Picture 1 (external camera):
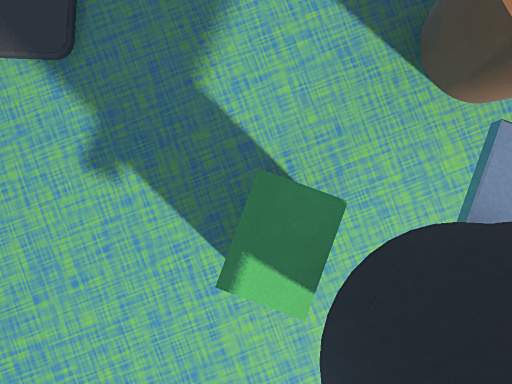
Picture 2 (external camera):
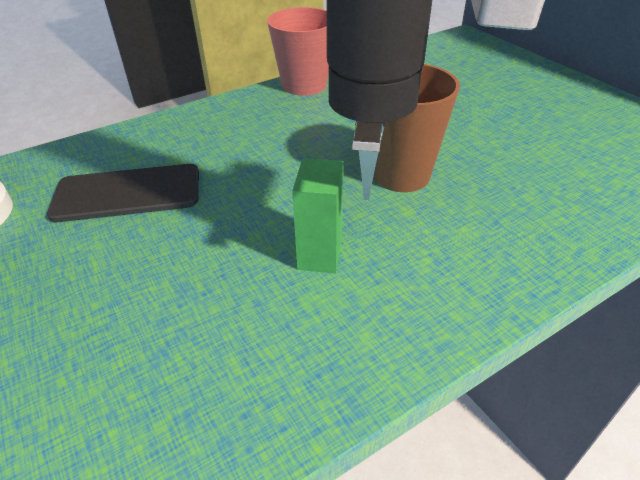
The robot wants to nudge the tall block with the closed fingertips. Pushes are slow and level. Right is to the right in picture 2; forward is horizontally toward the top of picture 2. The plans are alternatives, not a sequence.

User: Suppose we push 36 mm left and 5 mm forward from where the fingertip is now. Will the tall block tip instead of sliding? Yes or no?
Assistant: Yes

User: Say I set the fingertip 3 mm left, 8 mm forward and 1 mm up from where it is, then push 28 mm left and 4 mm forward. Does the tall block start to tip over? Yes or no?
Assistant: Yes

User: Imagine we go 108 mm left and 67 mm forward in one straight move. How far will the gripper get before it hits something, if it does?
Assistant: About 21 mm
